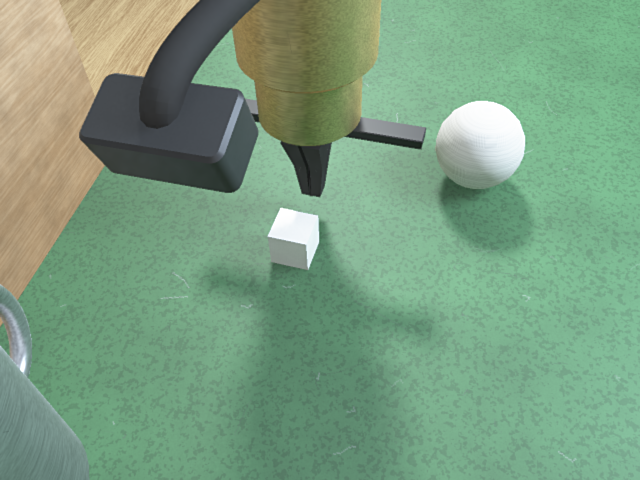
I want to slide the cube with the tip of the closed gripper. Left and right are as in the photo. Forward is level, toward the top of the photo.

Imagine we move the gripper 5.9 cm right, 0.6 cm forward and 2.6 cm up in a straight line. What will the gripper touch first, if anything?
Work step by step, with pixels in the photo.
Path of the gripper's tip: (313, 191) to (407, 151)
Height above the table: 1.5 cm to 4.1 cm
Nothing is in the way.
Answer: Nothing
